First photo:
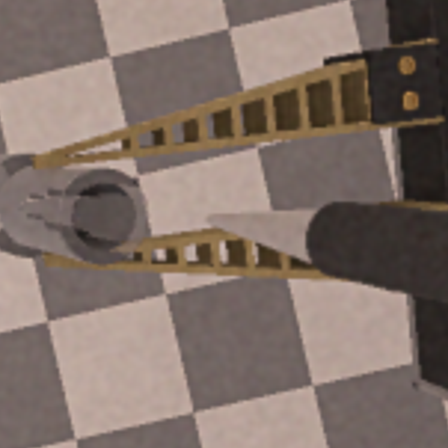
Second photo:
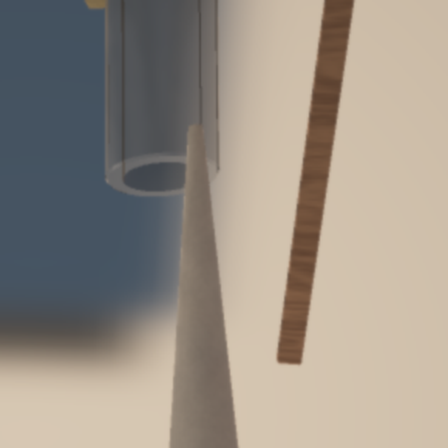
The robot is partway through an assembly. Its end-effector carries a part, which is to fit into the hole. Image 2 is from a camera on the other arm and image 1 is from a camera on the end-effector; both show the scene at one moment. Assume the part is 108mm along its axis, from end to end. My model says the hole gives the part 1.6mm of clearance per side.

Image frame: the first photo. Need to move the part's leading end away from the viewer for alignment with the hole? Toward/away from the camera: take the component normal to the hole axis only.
No
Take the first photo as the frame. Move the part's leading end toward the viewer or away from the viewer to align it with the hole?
Toward
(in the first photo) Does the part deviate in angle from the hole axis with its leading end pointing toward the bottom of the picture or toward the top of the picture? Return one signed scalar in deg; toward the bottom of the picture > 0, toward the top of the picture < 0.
-1
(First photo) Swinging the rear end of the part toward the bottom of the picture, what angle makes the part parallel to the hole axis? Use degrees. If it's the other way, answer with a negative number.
-1
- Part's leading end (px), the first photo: (210, 219)
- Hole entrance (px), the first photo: (104, 216)
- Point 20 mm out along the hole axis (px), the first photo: (139, 221)
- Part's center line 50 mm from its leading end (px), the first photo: (336, 239)
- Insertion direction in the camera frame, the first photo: [-0.32, -0.04, 0.95]
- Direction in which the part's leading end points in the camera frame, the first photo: [-0.32, -0.05, 0.95]
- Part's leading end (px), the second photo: (195, 127)
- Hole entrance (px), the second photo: (161, 177)
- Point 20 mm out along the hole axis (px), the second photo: (162, 294)
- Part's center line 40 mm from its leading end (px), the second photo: (202, 412)
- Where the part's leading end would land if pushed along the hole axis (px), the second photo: (195, 118)
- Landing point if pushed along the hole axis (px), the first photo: (207, 219)
